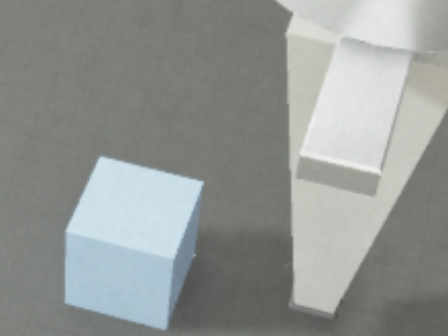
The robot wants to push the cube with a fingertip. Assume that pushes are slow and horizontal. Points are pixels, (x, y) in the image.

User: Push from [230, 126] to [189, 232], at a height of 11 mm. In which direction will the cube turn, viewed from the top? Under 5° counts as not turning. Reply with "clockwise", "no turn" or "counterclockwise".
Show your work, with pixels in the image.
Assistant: In the image, it goes mostly down.
The center of mass is at [133, 243]. Projected to the push's height, it's at [132, 249].
The push's line passes right of the center of mass.
Pushing down, right of the center of mass, turns it clockwise.
Answer: clockwise
